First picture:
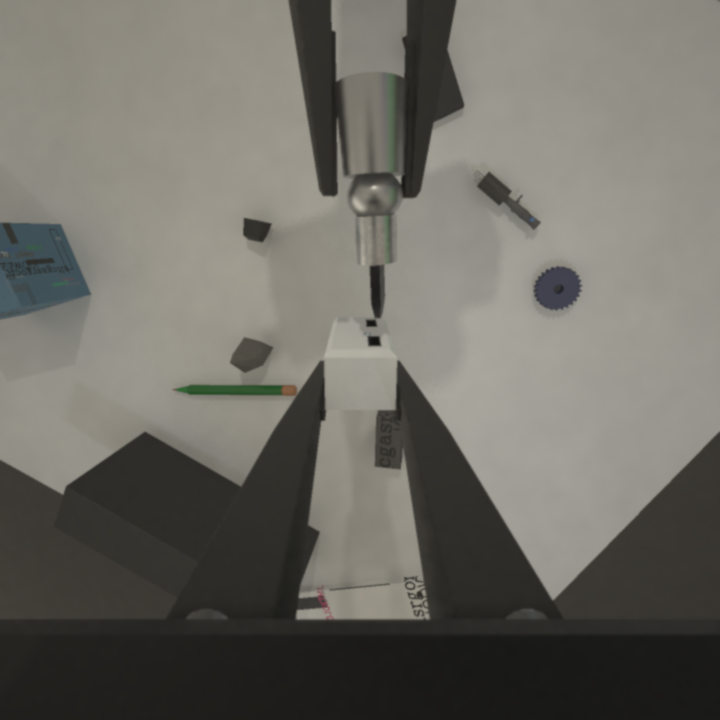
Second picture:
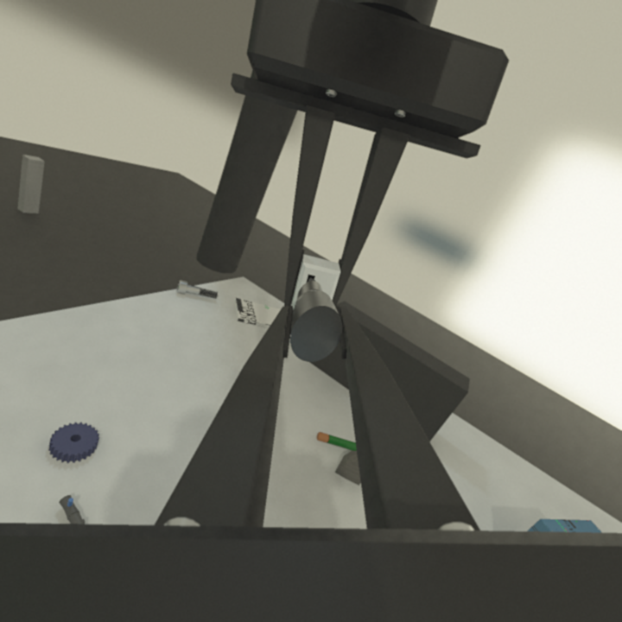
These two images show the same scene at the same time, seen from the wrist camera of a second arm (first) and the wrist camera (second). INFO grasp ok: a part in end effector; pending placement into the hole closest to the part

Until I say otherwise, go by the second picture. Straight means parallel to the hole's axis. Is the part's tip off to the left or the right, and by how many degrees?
The left, 4°
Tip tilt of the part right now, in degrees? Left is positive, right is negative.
+4°
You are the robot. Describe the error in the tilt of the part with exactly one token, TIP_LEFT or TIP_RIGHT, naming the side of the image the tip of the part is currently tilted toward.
TIP_LEFT
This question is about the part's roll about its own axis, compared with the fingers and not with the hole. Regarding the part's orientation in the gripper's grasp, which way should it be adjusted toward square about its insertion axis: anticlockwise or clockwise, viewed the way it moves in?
Anticlockwise
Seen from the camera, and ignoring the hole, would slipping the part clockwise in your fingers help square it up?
No
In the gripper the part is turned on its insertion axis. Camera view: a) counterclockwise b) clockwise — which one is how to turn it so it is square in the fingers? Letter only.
a
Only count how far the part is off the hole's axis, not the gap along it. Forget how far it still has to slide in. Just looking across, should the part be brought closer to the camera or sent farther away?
farther away
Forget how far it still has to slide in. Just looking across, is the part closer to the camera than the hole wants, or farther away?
closer
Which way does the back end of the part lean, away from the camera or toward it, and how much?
Toward the camera, 2 degrees.
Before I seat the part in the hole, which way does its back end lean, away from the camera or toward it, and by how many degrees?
Toward the camera, by 2 degrees.
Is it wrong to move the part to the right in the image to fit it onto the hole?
No
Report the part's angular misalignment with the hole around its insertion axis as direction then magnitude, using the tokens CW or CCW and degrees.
CW 10
